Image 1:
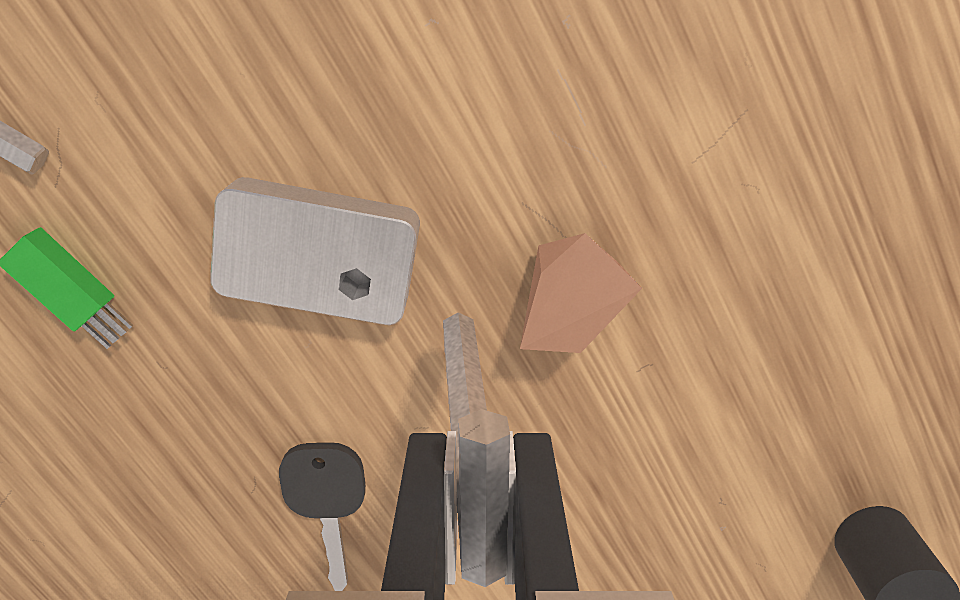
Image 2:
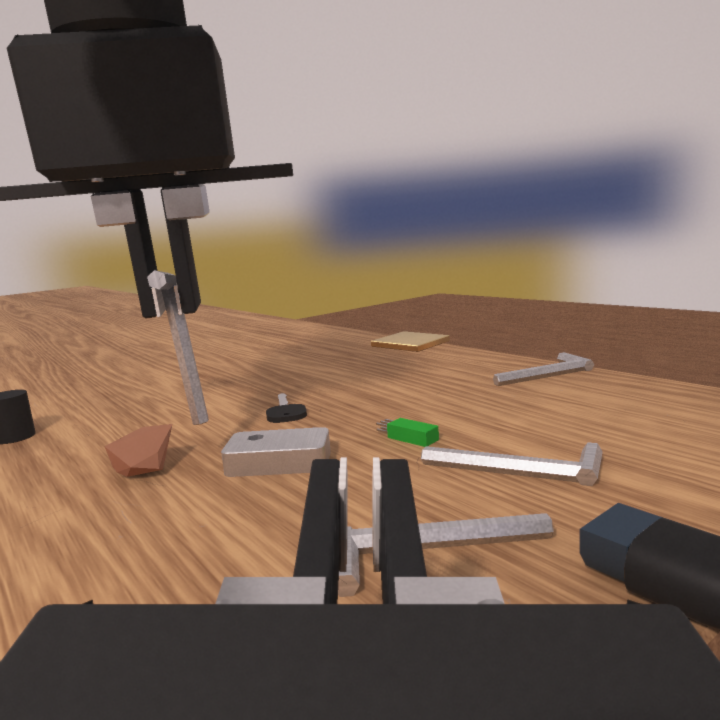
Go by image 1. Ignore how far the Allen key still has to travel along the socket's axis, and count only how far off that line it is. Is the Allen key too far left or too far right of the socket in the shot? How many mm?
Right, 27.7 mm

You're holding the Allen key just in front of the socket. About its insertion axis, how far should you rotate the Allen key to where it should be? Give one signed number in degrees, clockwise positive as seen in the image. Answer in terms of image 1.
+11°

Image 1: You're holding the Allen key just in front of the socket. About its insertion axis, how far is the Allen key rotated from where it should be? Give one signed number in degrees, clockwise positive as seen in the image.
-11°

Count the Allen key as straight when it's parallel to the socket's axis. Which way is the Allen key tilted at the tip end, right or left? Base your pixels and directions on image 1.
Left

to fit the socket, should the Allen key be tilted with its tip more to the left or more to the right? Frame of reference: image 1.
right

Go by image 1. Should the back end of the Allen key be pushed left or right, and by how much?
Left, 7°

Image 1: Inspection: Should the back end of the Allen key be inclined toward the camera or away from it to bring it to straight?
The back end should be inclined 4° toward the camera.

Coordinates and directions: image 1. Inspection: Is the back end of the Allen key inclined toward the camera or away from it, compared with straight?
The back end is inclined 4° away from the camera.

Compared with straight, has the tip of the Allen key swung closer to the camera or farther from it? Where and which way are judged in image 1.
closer
